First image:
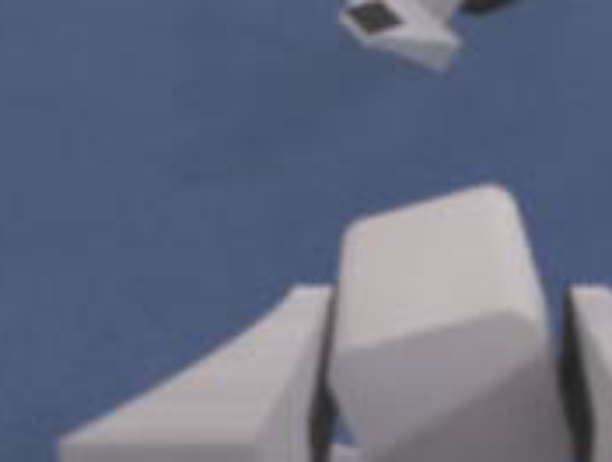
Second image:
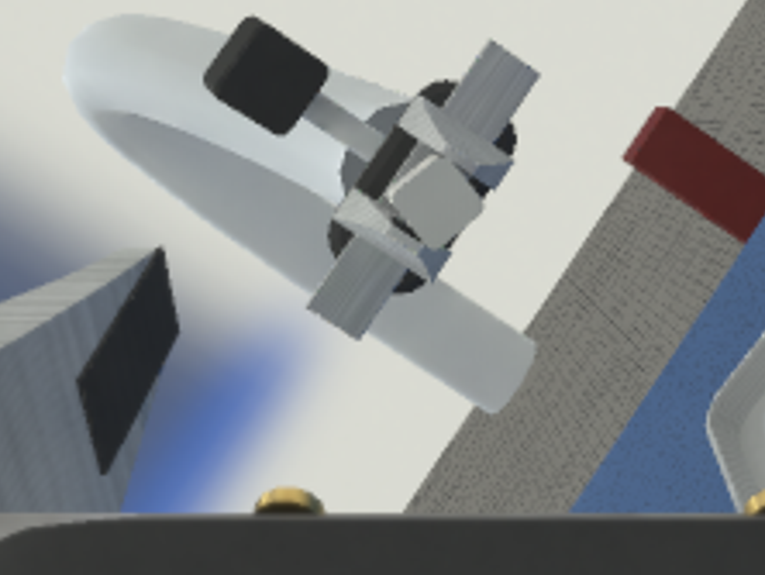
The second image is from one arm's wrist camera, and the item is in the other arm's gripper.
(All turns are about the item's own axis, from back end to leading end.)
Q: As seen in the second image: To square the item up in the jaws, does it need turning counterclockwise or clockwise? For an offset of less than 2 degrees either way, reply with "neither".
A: Counterclockwise
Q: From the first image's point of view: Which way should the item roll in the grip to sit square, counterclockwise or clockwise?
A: Clockwise
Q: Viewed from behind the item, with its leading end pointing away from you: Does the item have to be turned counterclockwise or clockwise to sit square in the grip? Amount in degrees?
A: 17 degrees clockwise
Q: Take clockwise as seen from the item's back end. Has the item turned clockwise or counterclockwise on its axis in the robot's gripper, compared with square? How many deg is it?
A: 17 degrees counterclockwise
